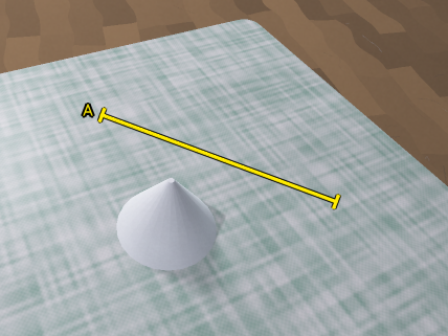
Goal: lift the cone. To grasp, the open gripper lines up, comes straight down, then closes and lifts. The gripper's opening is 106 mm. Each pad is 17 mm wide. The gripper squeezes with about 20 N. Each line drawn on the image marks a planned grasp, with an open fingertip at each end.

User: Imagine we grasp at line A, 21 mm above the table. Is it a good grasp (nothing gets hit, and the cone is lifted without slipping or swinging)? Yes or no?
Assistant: No
